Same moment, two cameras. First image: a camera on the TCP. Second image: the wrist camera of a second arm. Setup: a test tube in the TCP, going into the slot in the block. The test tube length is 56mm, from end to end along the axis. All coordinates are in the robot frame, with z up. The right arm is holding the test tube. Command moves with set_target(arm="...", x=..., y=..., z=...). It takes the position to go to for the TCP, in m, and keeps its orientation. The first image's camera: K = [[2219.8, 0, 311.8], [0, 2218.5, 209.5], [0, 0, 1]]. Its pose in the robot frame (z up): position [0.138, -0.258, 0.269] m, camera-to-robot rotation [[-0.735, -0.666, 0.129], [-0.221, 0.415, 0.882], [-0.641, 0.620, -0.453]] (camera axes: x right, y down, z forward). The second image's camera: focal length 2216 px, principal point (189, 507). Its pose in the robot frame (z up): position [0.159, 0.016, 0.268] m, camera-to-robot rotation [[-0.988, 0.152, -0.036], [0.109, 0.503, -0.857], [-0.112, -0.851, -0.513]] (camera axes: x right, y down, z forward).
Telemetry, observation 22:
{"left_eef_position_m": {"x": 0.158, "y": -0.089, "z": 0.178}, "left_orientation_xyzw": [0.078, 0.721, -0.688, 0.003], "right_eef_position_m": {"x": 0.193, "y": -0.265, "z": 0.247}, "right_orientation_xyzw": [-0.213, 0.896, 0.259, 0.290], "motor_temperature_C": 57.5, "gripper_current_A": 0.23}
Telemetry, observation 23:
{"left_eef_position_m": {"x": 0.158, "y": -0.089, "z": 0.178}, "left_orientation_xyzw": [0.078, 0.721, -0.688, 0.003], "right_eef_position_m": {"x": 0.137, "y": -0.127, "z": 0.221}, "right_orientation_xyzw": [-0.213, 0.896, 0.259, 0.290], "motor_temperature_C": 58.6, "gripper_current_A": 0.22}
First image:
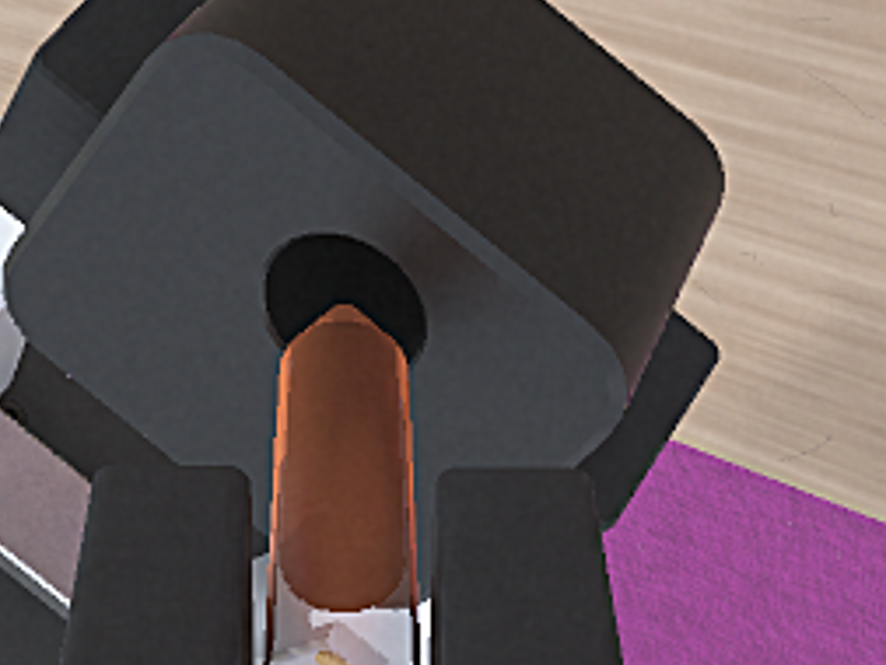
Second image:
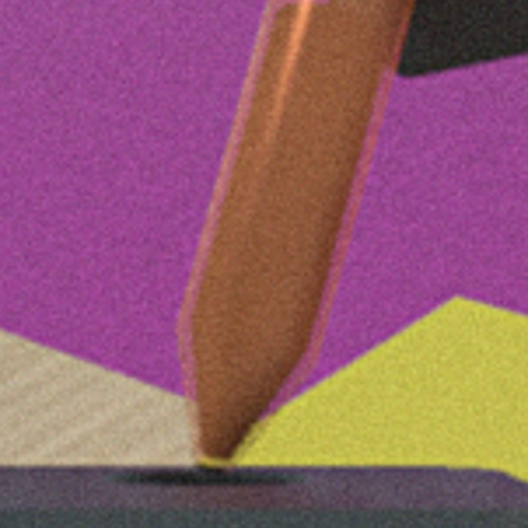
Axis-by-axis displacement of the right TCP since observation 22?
{"x": -0.056, "y": 0.138, "z": -0.026}
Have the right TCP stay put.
set_target(arm="right", x=0.137, y=-0.127, z=0.221)
